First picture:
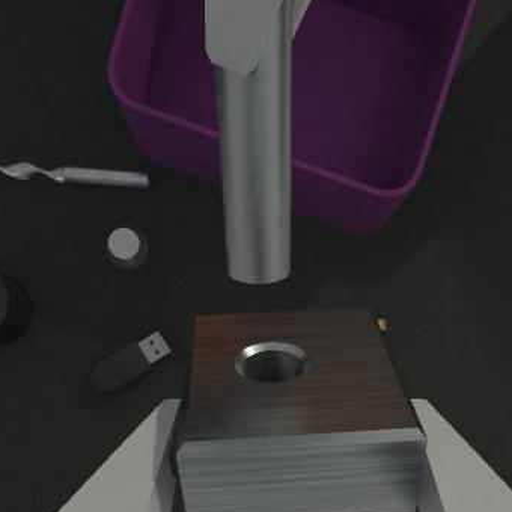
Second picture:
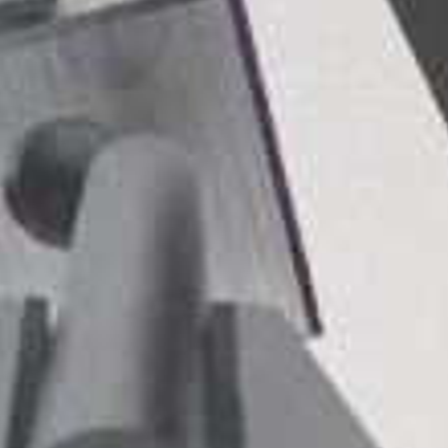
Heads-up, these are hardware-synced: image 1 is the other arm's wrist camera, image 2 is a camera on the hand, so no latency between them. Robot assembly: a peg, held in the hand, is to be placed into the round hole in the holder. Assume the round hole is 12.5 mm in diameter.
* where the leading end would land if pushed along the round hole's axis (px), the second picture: (148, 151)
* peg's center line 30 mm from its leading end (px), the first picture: (253, 91)
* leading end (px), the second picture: (145, 194)
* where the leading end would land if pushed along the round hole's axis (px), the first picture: (262, 339)
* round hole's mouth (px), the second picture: (72, 185)
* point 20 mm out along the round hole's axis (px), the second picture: (58, 248)
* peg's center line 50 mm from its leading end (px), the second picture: (122, 430)
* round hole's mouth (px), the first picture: (272, 361)
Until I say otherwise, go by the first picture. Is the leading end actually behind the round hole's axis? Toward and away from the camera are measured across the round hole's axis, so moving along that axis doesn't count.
yes
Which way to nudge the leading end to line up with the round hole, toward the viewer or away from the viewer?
toward
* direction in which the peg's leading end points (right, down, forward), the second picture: [0.05, -0.42, 0.91]
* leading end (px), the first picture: (259, 270)
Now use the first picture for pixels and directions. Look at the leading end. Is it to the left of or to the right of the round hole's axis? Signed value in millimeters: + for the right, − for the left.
-2
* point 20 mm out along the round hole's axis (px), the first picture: (268, 262)
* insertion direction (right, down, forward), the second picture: [0.04, -0.40, 0.91]
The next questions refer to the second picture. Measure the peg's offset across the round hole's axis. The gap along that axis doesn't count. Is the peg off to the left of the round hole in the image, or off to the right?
It's off to the right.
